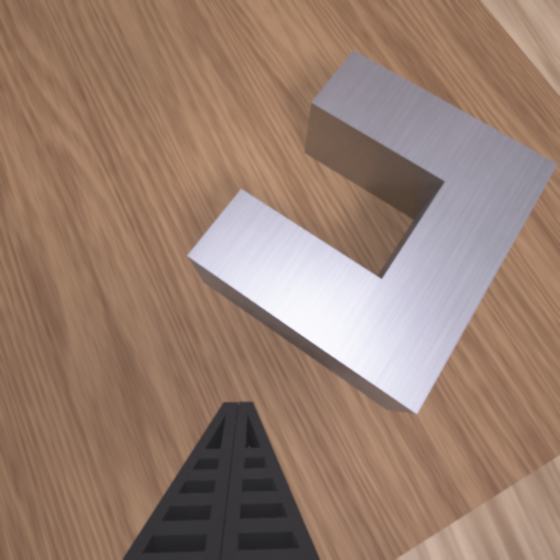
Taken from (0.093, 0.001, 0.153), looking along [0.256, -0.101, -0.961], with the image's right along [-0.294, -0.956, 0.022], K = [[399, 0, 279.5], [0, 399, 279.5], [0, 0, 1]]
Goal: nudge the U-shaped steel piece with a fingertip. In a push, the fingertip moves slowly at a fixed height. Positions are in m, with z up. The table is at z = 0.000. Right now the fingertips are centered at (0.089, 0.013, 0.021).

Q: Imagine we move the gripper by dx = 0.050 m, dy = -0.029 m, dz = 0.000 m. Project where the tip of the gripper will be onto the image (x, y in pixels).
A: (279, 246)

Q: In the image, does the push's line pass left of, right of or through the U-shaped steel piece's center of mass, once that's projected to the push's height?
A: Left of it

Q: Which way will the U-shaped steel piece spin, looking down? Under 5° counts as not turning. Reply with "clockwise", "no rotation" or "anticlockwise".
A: clockwise
